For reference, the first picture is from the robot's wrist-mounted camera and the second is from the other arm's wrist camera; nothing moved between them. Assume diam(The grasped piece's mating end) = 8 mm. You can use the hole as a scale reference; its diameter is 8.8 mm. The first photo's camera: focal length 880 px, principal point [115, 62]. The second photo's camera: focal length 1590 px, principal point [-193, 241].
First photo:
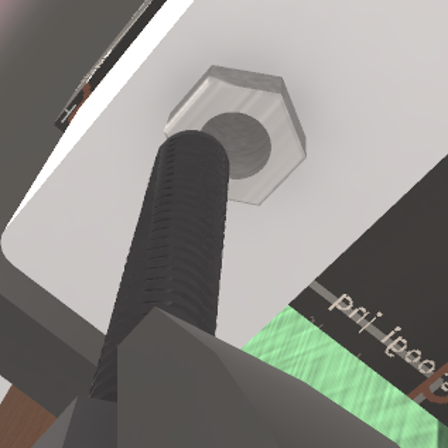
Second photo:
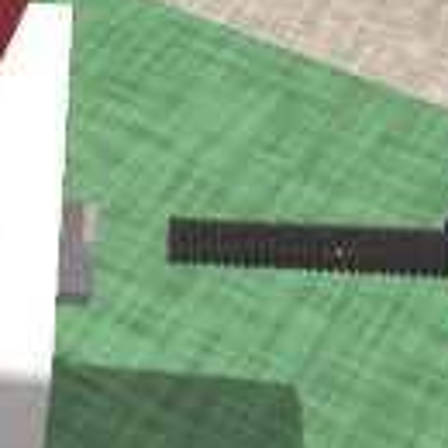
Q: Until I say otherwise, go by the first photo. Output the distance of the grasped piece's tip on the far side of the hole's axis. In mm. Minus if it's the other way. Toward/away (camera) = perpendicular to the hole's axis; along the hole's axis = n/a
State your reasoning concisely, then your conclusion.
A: The first photo: leading end at [192, 162], hole at [233, 146]
The second photo: leading end at [170, 240], hole at [93, 255]
Let g be the gap along the axis, d the offset away from the first photo's camera, and s the offset to the right in the first photo
s ≈ -4.1 mm
In the first photo it looks 2.5 mm out along the axis: 0.42 g + 0.91 d + 0.04 s = 2.5
In the second photo it looks 11.5 mm out along the axis: 1.0 g + 0.01 d - 0.05 s = 11.5
Solving: g = 11.3 mm, d = -2.3 mm
Answer: -2.3
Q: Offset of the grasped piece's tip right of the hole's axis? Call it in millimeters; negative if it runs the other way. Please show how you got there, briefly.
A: Leading end at [192, 162], hole at [233, 146]
Gap along the axis ≈ 11.4 mm
Pushed straight in, it lands at [203, 121]
Its miss has a component of 35.0 px left
Scale that way ≈ 8.49 px/mm
Offset = 35.0 / 8.49 = 4.1 mm
Answer: -4.1
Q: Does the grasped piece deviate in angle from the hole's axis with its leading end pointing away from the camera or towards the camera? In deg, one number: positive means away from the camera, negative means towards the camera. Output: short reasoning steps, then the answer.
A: If it were straight, the grasped piece would be seen about 26° from end-on
It's seen about 24° from end-on
Its tail end leans 26 - 24 = 2° towards the camera, so its leading end points away from the camera
Answer: +2
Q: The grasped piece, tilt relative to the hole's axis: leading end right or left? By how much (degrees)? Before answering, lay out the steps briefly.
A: Leading end at [192, 162]
20 mm back along its center line: [175, 255]
If it were straight, that would be at [167, 262]
The difference has a component of 7.2 px right
At about 11.79 px/mm, that's 7.2 / 11.79 = 0.6 mm
Its tail end leans asin(0.6 / 20) = 2° that way, so its leading end points left
Answer: left, 2°
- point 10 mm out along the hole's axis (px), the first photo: [227, 184]
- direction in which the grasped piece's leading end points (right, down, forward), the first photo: [0.15, -0.29, 0.94]
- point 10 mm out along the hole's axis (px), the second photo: [157, 260]
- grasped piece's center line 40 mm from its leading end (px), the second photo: [433, 253]
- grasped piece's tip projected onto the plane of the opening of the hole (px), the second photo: [96, 234]
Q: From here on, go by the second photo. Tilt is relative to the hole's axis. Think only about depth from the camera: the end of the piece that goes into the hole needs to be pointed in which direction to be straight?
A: Away from the camera
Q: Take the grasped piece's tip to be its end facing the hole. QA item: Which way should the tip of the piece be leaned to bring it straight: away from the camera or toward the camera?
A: The tip should be leaned 2° away from the camera.
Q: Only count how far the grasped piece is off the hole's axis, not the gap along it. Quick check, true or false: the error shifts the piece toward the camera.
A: True
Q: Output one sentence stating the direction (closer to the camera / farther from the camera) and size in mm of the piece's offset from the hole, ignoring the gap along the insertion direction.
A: The piece is 3.3 mm closer to the camera.
